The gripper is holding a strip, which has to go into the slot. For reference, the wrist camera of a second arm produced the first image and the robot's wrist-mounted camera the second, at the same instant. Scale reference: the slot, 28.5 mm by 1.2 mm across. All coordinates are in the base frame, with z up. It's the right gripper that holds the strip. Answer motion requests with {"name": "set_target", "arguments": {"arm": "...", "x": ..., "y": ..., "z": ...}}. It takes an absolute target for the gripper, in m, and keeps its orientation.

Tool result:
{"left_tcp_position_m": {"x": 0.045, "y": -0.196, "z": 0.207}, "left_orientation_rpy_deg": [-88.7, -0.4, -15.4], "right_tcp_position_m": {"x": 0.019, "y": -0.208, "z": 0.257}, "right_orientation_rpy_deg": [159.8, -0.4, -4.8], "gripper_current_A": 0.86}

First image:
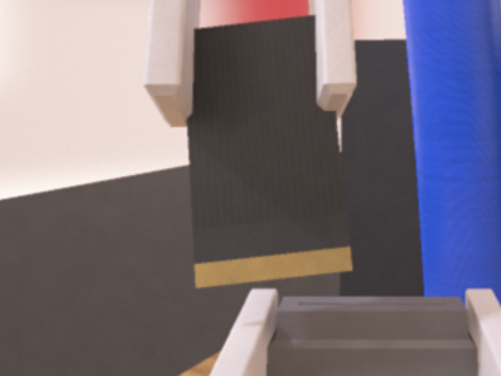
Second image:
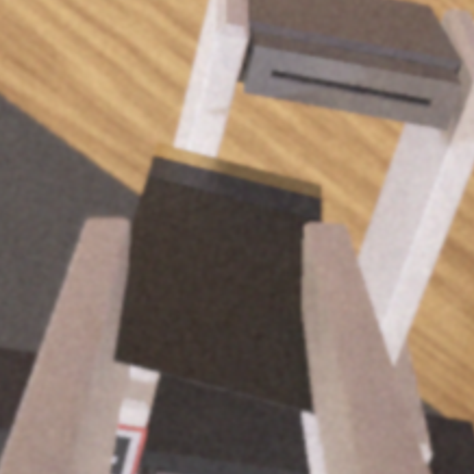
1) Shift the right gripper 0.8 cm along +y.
{"name": "set_target", "arguments": {"arm": "right", "x": 0.019, "y": -0.200, "z": 0.257}}
